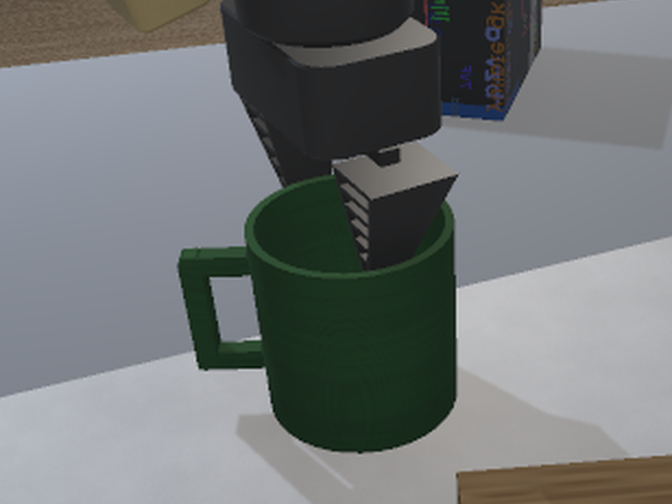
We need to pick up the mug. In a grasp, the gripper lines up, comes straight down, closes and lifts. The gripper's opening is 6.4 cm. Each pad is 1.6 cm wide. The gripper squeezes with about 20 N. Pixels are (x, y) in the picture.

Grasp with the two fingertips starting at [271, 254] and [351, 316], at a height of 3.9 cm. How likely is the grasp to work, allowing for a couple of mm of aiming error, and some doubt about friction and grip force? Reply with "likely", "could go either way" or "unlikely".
likely
